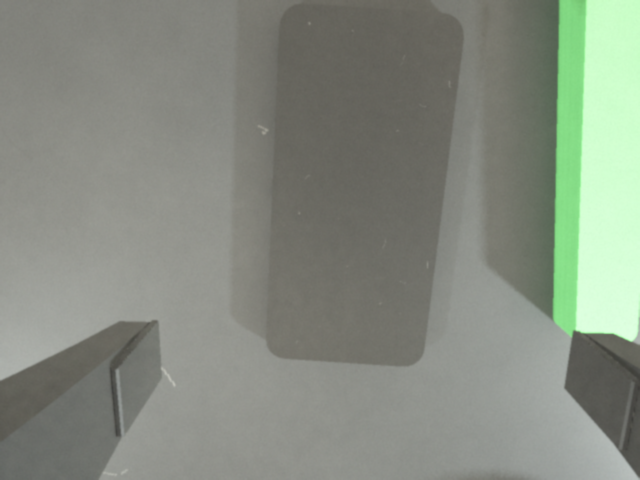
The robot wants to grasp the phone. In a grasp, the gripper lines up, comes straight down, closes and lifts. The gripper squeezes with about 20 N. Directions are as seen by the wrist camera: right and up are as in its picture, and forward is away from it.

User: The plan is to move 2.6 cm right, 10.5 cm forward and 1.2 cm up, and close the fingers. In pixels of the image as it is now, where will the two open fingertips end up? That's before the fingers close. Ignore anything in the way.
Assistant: (292, 272) and (508, 276)

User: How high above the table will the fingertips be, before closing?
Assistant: 0.5 cm

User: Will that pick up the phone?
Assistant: No

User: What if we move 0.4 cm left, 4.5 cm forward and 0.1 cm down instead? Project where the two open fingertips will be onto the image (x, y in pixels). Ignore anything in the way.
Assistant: (191, 322) and (486, 329)

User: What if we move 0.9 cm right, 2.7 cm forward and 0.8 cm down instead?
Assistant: (219, 355) and (551, 363)
